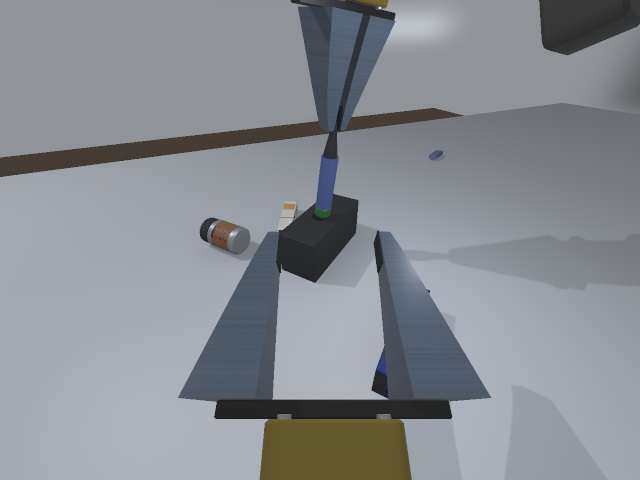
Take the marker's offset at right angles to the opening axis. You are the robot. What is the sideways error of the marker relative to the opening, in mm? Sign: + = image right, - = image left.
+2.4 mm

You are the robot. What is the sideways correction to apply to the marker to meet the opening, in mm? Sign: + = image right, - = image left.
-2.4 mm

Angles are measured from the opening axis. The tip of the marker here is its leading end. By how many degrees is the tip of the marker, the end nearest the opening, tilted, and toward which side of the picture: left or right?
7° to the left

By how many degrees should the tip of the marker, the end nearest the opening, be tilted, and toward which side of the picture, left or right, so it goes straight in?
7° to the right

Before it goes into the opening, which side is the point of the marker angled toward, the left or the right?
It's angled toward the left.
